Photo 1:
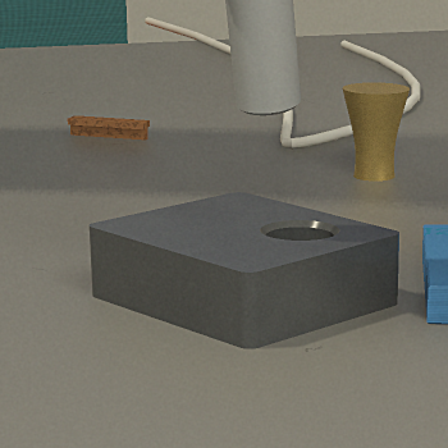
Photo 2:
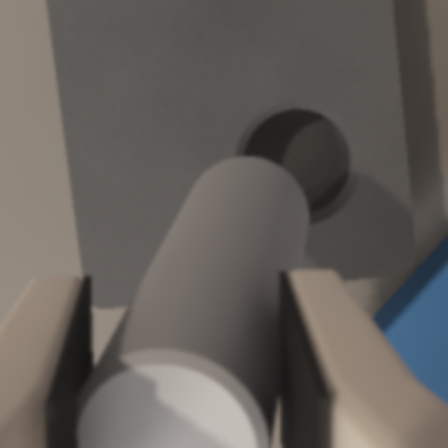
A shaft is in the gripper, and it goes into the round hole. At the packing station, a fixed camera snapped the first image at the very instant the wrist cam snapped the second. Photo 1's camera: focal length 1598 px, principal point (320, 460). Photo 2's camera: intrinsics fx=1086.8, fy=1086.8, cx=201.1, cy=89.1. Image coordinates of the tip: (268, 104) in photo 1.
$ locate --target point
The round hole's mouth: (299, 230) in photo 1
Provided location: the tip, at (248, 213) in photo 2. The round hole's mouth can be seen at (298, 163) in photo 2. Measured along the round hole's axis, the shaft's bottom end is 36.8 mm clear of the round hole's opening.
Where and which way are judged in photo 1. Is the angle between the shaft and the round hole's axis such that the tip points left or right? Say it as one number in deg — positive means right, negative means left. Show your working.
Tip at (268, 104)
20 mm back along its center line: (262, 32)
If it were straight, that would be at (268, 29)
The difference has a component of 6.2 px left
At about 3.75 px/mm, that's 6.2 / 3.75 = 1.7 mm
Its back end leans asin(1.7 / 20) = 5° that way, so its tip points right
Answer: 5

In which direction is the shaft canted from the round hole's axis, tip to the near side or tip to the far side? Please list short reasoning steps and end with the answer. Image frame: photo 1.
If it were straight, the shaft would be seen about 80° from end-on
It's seen about 70° from end-on
Its back end leans 80 - 70 = 10° to the near side, so its tip points to the far side
Answer: Far side

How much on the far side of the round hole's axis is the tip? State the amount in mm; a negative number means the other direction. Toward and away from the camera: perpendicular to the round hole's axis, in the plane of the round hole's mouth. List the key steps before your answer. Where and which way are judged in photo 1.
Photo 1: tip at (268, 104), round hole at (299, 230)
Photo 2: tip at (248, 213), round hole at (298, 163)
Let g be the gap along the axis, d the offset away from photo 1's camera, and s the offset to the right in photo 1
s ≈ -8.6 mm
In photo 1 it looks 33.7 mm out along the axis: 0.97 g + 0.25 d = 33.7
In photo 2 it looks -10.0 mm across the axis (right is positive): 0.93 d + 0.36 s = -10.0
Solving: g = 36.7 mm, d = -7.4 mm
Answer: -7.4
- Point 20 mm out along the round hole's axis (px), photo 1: (300, 160)
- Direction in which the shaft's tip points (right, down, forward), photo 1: [0.07, 0.84, 0.54]
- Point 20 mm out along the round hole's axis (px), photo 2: (311, 186)
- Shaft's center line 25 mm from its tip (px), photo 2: (226, 275)
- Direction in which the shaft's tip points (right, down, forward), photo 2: [0.15, -0.19, 0.97]
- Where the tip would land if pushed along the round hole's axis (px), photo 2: (235, 167)
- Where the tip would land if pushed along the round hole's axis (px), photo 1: (269, 236)
